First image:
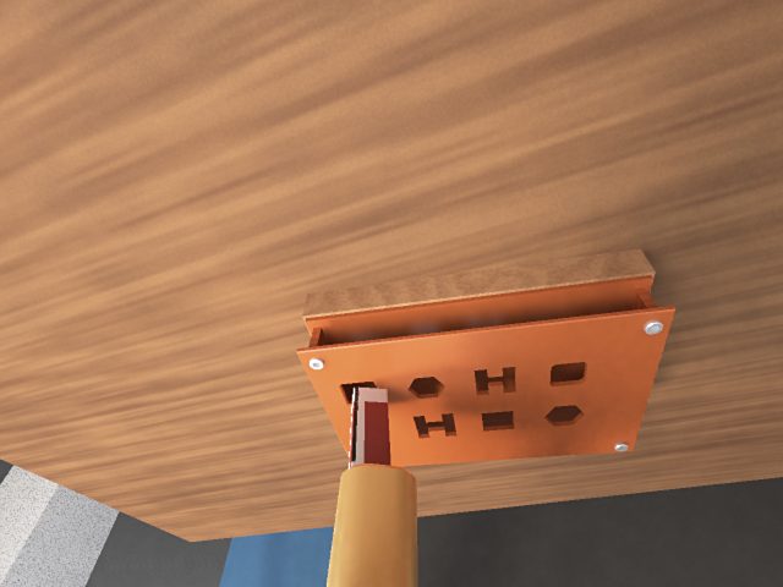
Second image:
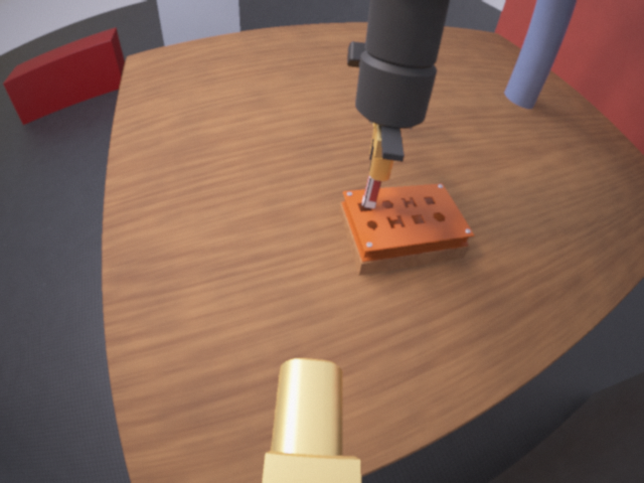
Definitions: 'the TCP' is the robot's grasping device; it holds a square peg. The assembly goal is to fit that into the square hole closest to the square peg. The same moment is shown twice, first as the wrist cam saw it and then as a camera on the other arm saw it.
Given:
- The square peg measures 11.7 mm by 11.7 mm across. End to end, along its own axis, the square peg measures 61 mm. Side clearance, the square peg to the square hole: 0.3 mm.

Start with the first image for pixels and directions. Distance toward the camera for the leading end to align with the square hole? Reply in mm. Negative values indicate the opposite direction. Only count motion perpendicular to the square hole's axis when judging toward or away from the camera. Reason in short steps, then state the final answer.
The first image: leading end at (369, 400), square hole at (360, 394)
The second image: leading end at (368, 204), square hole at (365, 206)
Let g be the gap along the axis, d the offset away from the first image's camera, and s the offset to the right in the first image
s ≈ 3.3 mm
In the first image it looks 1.9 mm out along the axis: 0.8 g + 0.6 d - 0.01 s = 1.9
In the second image it looks 3.3 mm out along the axis: 0.73 g - 0.68 d + 0.09 s = 3.3
Solving: g = 3.2 mm, d = -1.0 mm
=> -1.0
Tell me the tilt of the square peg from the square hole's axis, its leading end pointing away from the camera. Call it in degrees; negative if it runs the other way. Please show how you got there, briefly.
If it were straight, the square peg would be seen about 54° from end-on
It's seen about 43° from end-on
Its back end leans 54 - 43 = 11° toward the camera, so its leading end points away from the camera
=> 11
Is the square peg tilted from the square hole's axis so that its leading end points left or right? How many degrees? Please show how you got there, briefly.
Leading end at (369, 400)
20 mm back along its center line: (369, 446)
If it were straight, that would be at (364, 453)
The difference has a component of 3.9 px right
At about 3.18 px/mm, that's 3.9 / 3.18 = 1.2 mm
Its back end leans asin(1.2 / 20) = 3° that way, so its leading end points left
=> left, 3°
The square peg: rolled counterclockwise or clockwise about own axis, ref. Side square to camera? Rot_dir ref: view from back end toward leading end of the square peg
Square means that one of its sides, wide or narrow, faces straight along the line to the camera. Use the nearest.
clockwise
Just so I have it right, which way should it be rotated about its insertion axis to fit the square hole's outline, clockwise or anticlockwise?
Anticlockwise
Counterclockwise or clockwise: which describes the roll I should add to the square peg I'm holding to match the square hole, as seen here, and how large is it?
Counterclockwise, 18°.
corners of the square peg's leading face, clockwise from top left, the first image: (354, 387), (387, 389), (383, 413), (351, 411)
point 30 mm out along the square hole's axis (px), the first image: (351, 474)
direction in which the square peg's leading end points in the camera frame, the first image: [-0.04, -0.48, 0.87]
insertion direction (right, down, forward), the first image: [0.04, -0.64, 0.77]
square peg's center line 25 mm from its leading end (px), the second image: (374, 181)
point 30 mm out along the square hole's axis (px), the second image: (369, 183)
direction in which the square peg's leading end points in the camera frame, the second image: [-0.13, 0.76, 0.63]
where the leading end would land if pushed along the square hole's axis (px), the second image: (368, 206)
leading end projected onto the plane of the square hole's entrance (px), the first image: (369, 393)
